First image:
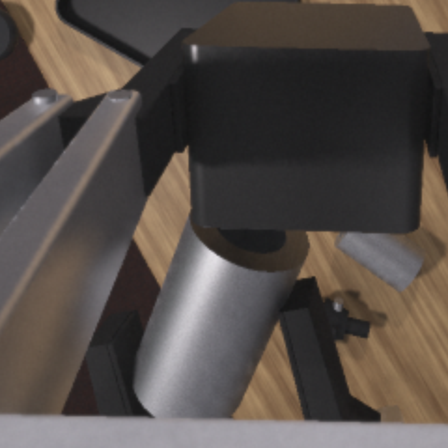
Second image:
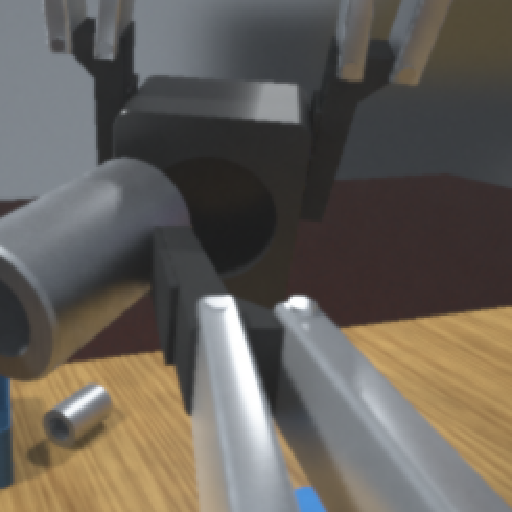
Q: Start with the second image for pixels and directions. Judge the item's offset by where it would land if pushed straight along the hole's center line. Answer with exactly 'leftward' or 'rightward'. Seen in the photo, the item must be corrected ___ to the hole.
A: rightward

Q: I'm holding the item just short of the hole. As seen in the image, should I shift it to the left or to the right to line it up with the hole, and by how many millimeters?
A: To the right, 20 mm

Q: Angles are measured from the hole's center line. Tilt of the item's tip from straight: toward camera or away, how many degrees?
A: Toward, 7°

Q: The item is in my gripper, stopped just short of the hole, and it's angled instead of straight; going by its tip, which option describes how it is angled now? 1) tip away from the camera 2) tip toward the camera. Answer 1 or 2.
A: 2

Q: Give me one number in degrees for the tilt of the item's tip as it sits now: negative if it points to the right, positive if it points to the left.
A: -20°
